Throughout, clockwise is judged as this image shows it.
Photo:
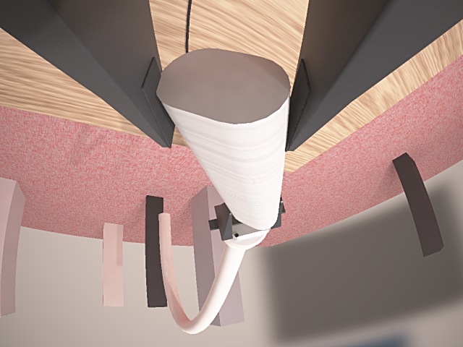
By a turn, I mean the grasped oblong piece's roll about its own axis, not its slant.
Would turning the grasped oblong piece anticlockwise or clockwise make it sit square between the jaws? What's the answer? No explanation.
Anticlockwise
